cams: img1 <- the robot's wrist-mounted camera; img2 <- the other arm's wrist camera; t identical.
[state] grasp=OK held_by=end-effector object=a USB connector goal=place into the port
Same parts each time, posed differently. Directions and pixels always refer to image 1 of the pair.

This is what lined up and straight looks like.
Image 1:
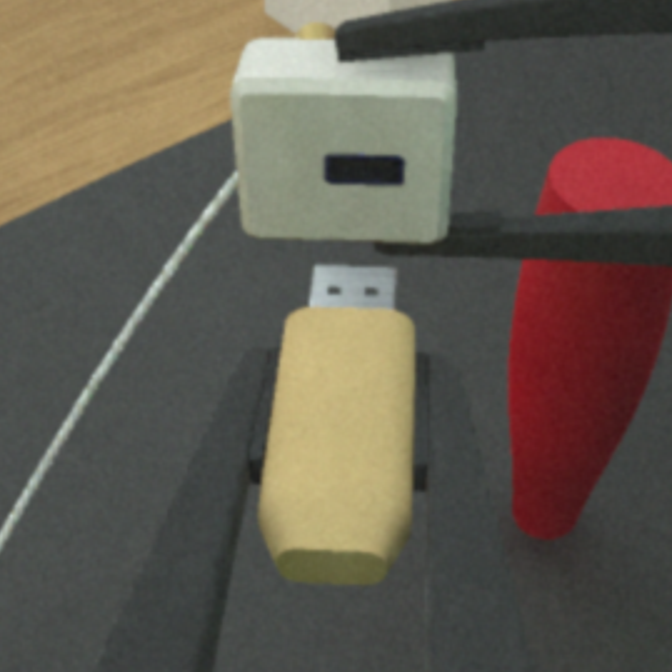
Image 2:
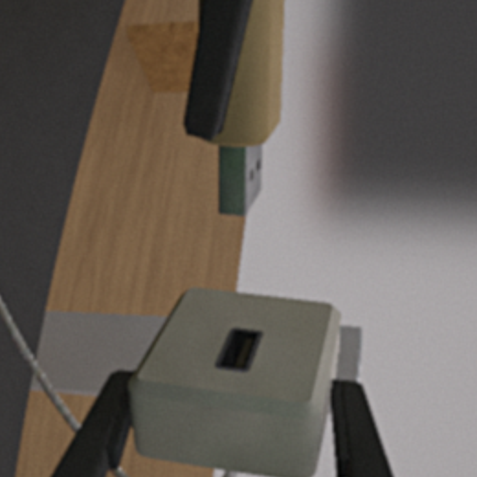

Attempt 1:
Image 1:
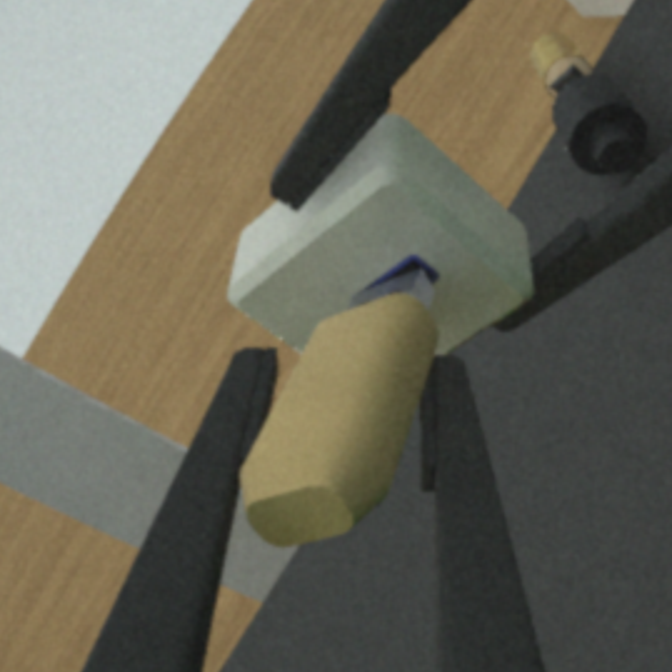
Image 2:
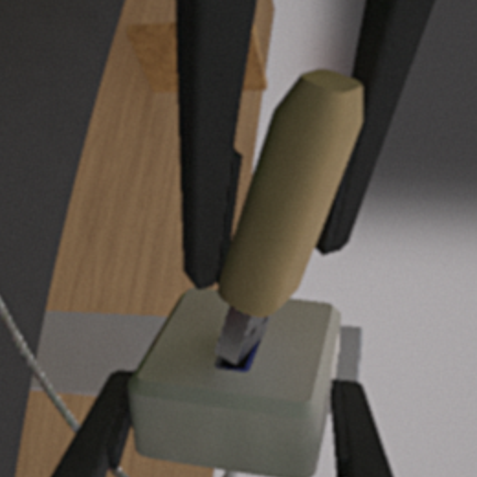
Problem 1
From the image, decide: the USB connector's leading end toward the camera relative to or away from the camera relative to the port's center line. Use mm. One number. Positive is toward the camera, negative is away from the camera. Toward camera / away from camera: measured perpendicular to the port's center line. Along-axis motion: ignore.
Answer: 0

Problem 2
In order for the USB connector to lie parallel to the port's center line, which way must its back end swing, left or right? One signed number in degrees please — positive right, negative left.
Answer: 11

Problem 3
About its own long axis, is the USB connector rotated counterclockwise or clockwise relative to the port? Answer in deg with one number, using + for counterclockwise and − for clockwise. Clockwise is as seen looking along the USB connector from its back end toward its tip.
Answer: -14

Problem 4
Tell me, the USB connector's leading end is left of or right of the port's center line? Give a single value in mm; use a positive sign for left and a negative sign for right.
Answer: 0

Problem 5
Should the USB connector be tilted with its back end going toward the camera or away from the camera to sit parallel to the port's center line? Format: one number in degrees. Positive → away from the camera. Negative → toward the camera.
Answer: 11

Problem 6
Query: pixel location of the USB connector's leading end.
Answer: (394, 293)

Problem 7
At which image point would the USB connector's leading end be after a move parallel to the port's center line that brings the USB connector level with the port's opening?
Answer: (394, 288)

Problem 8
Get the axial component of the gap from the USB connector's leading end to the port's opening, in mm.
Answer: 1

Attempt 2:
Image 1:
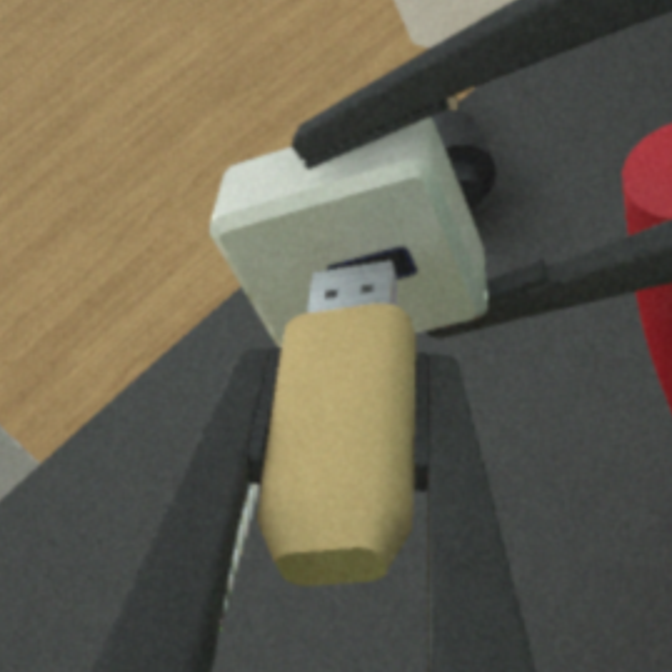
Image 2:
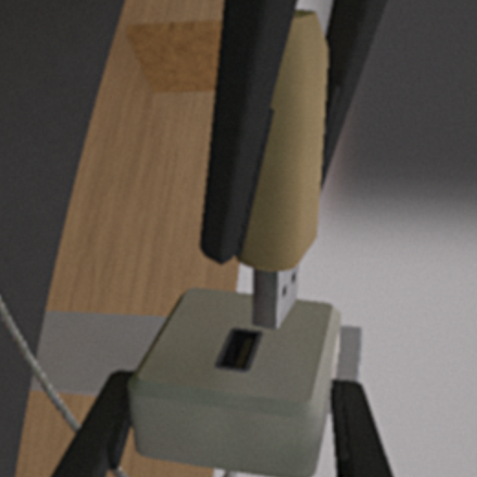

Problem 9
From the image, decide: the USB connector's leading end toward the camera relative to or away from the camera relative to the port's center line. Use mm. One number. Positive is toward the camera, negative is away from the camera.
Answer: 6

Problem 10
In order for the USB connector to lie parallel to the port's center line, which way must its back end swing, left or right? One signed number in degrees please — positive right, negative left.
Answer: 0

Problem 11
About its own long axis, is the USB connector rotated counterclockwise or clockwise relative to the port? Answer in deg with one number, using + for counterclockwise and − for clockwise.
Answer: -8

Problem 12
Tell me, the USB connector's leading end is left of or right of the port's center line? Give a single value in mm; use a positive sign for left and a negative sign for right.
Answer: 3

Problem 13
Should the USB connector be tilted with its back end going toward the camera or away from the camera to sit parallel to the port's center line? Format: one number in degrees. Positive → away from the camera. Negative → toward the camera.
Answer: 0

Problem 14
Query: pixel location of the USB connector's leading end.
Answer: (355, 277)

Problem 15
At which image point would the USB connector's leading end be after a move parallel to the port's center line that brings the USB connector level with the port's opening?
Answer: (358, 240)

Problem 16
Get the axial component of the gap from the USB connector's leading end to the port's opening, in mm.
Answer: 9

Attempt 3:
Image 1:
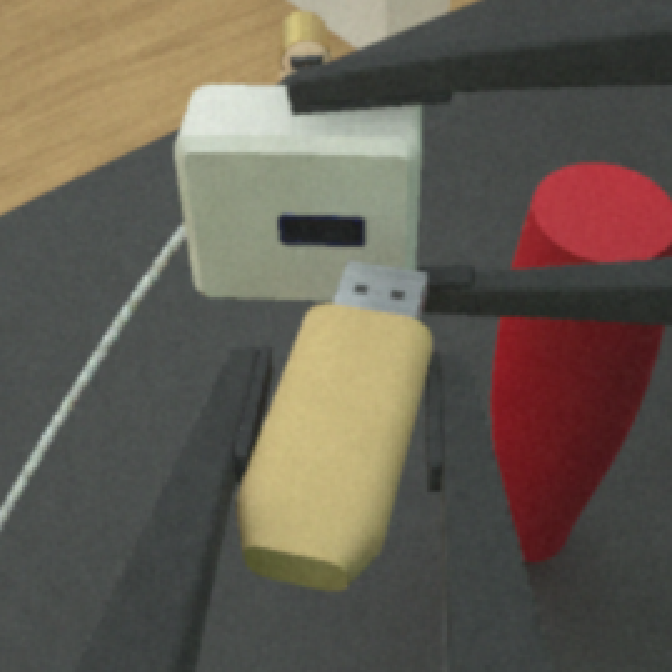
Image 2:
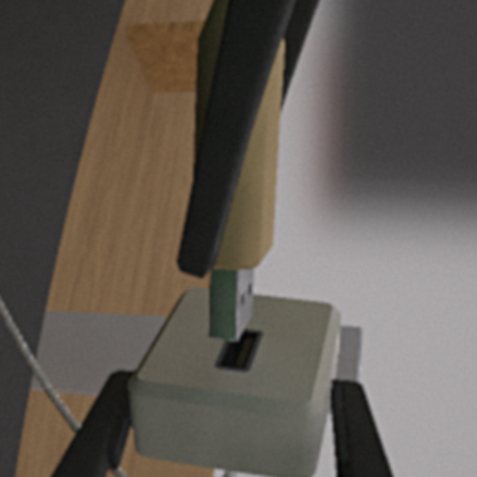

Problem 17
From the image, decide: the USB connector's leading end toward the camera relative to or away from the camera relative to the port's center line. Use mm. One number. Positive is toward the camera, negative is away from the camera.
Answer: 2

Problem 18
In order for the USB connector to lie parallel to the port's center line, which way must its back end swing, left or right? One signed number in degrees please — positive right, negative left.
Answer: 10

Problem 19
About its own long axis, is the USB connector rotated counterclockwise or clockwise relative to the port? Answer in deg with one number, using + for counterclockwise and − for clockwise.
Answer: 0

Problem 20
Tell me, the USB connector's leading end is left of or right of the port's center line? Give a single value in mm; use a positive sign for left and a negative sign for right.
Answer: -11

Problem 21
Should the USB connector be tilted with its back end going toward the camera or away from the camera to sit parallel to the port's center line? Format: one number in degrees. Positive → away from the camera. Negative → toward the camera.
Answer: -1

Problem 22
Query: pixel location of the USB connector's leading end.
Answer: (387, 276)

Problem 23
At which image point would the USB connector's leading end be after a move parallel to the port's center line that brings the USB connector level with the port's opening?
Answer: (389, 228)

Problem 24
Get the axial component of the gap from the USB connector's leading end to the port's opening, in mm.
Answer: 11

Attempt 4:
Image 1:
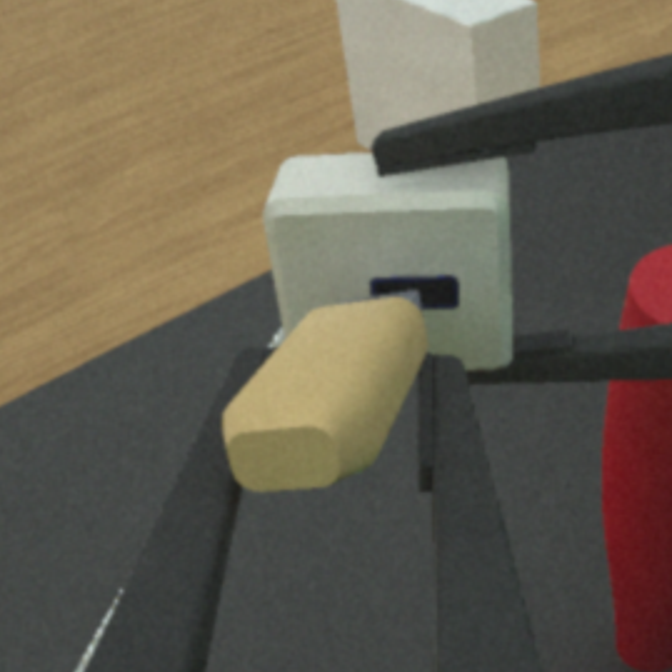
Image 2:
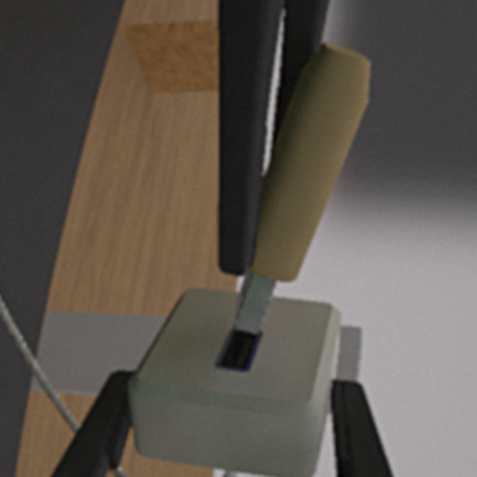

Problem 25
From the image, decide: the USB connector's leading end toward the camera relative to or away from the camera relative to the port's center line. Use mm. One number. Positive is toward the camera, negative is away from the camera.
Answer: -1

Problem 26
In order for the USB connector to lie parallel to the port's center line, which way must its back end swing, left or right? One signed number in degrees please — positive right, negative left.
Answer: 9

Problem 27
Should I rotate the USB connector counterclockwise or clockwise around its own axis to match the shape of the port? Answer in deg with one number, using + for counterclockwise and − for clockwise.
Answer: -9

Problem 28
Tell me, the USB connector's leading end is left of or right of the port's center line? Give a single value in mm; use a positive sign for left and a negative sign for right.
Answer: 5

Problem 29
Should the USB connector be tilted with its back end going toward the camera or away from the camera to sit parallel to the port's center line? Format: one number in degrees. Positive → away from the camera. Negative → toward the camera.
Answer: 15

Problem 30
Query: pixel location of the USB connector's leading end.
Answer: (382, 309)

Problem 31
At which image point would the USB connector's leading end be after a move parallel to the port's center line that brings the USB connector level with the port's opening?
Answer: (385, 292)

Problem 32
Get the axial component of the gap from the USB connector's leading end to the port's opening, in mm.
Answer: 4
